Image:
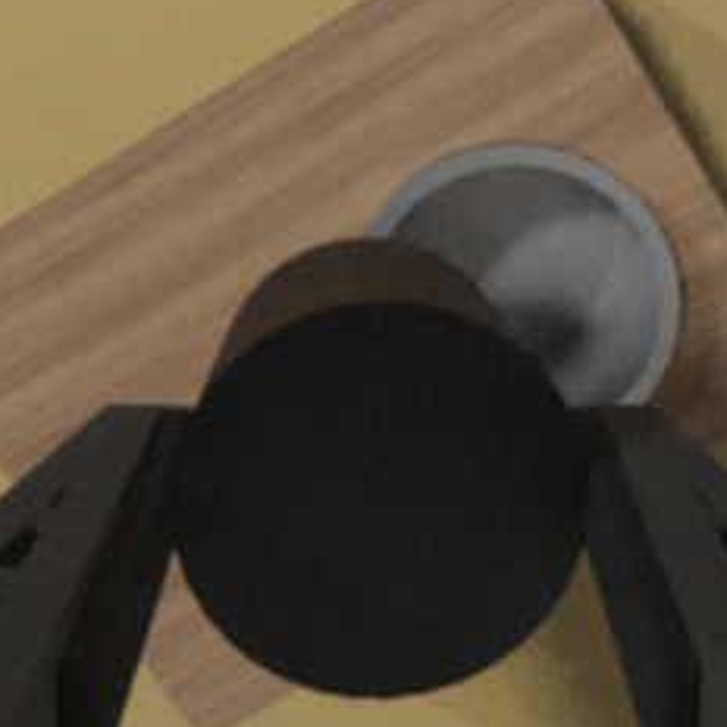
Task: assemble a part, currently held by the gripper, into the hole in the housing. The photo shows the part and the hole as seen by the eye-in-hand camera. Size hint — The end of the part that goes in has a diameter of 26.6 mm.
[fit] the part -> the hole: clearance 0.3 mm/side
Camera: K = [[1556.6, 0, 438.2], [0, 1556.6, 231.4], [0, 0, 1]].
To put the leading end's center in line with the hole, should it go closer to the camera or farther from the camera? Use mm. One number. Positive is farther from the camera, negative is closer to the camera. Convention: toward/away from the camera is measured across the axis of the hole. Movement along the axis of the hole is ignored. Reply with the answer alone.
-1.0
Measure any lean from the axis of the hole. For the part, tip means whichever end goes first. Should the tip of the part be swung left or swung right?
It should be swung right.
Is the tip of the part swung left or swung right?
It's swung left.
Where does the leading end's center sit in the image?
(366, 381)
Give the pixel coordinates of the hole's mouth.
(514, 309)
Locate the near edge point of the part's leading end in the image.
(346, 238)
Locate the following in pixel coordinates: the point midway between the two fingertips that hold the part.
(381, 445)
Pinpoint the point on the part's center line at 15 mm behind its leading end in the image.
(373, 438)
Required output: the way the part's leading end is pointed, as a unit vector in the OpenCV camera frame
[-0.08, -0.19, 0.98]
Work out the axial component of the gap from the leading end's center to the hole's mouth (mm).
12.6
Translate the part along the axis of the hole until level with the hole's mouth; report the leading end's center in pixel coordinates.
(368, 338)
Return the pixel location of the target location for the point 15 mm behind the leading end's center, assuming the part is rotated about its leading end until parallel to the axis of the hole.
(364, 443)
